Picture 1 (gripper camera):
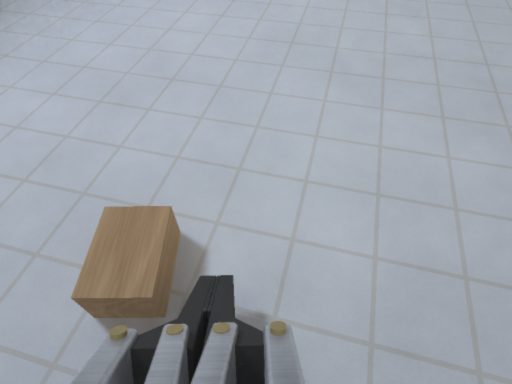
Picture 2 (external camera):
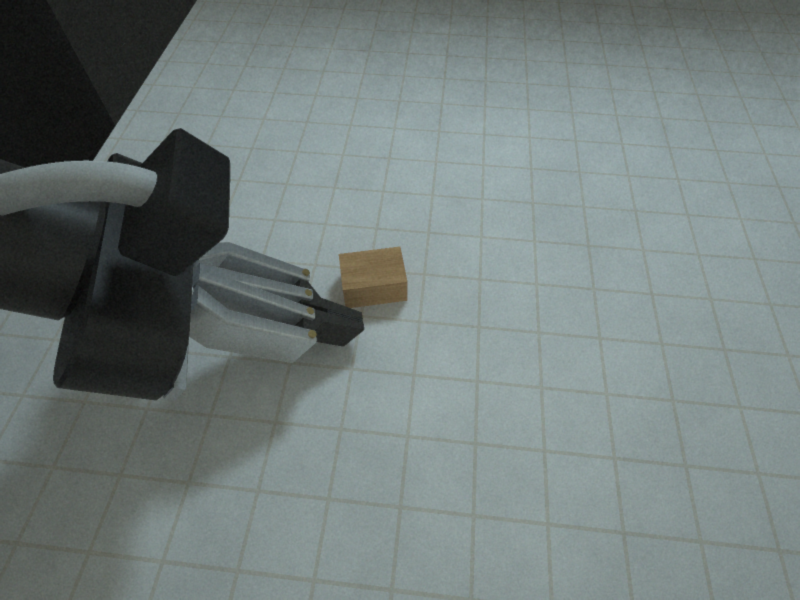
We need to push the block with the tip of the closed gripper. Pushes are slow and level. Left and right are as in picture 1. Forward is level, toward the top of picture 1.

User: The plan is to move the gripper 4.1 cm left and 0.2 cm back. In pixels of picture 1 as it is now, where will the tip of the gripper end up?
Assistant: (114, 308)

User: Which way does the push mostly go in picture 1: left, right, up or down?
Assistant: left

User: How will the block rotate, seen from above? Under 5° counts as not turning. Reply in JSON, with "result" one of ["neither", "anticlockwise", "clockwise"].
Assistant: {"result": "clockwise"}

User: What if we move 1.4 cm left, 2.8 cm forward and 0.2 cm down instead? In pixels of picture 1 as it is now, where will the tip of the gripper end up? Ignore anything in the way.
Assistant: (191, 244)

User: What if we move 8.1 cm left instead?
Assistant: (16, 303)
